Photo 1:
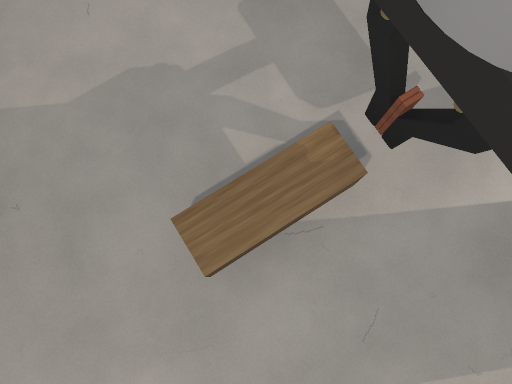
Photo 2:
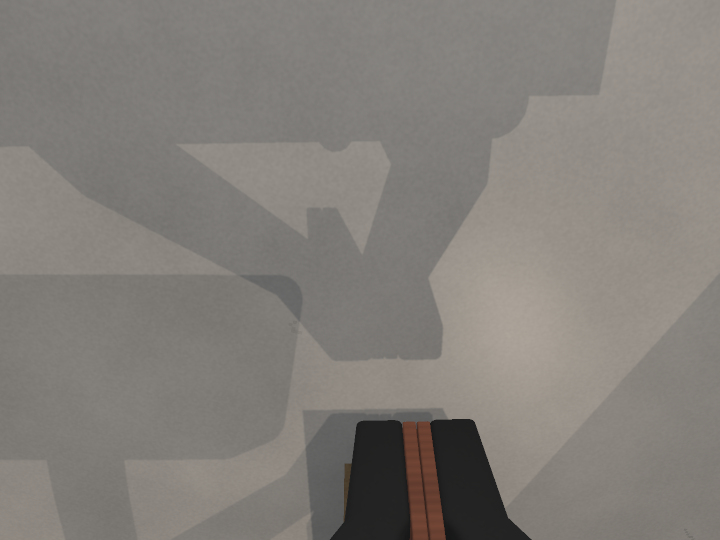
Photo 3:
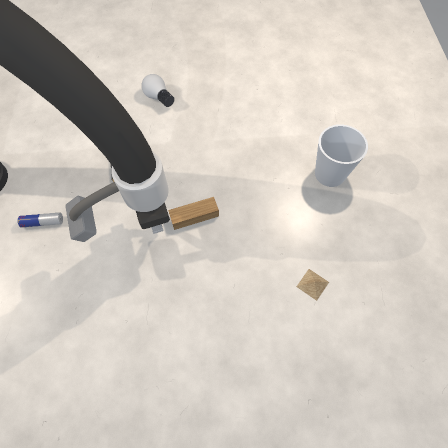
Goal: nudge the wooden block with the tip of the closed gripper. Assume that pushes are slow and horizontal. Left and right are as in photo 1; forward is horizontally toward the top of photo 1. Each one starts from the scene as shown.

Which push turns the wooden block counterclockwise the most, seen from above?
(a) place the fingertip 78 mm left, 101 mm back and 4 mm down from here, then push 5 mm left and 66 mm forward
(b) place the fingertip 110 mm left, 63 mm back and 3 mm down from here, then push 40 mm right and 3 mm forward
(b)
